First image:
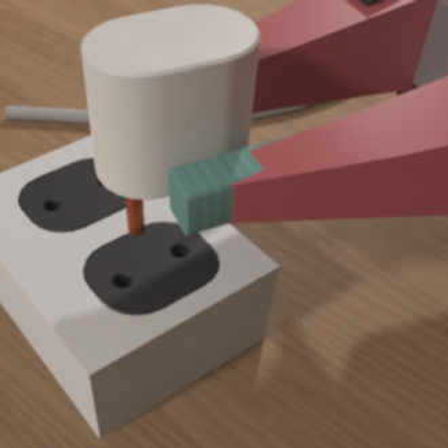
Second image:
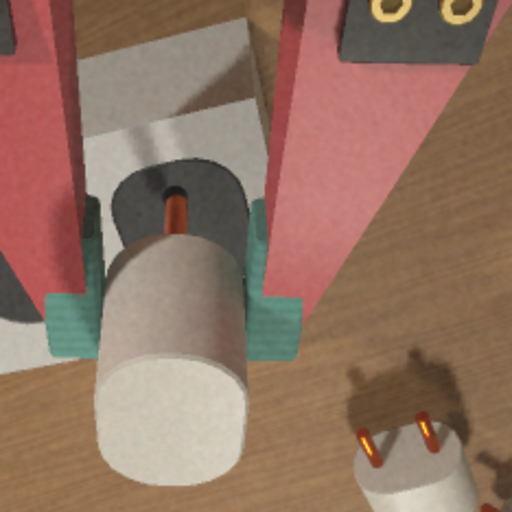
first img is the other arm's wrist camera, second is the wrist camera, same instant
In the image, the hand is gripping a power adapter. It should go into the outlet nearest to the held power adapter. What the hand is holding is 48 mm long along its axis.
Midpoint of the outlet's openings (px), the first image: (151, 265)
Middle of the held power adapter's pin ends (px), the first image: (171, 222)
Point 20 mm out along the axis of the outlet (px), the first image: (150, 207)
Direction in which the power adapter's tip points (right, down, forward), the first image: [0.04, 0.64, 0.77]
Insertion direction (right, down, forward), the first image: [0.03, 0.62, 0.78]
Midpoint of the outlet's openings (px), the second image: (186, 231)
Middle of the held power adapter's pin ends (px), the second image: (176, 241)
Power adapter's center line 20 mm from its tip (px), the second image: (174, 310)
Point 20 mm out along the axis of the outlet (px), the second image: (186, 294)
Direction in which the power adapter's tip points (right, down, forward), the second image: [0.01, -0.78, 0.63]
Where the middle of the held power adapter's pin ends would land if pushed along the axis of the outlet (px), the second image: (176, 207)
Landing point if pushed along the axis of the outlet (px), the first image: (170, 253)
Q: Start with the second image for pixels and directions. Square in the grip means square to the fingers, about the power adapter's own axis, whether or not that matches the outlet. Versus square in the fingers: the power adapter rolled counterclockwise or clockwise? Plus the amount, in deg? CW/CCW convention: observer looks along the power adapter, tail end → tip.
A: 0°
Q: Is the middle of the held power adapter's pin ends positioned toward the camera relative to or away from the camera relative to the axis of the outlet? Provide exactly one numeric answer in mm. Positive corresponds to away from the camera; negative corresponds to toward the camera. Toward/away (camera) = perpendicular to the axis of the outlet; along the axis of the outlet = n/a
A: -6
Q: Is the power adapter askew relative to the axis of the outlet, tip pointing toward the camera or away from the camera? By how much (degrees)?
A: 0°
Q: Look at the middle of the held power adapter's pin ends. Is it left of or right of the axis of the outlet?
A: Left
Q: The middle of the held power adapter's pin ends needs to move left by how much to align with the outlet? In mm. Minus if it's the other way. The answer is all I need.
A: -2
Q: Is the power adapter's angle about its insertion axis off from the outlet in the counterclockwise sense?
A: No.
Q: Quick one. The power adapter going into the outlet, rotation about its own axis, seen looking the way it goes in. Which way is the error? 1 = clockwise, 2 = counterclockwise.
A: 1
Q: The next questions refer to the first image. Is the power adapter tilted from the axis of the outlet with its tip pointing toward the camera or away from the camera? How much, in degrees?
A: 1° toward
